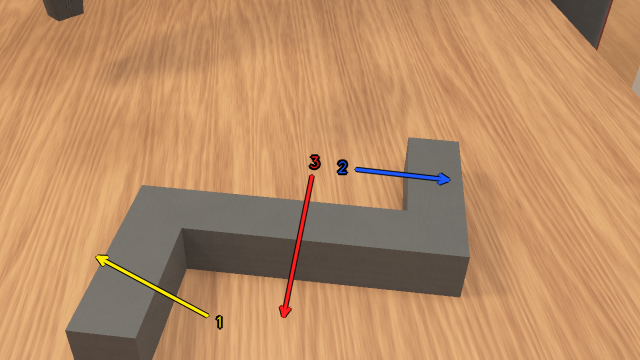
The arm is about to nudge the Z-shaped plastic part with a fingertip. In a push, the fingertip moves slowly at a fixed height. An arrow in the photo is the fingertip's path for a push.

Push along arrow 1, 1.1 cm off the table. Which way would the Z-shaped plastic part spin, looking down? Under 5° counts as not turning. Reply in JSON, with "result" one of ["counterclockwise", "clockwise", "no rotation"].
{"result": "clockwise"}
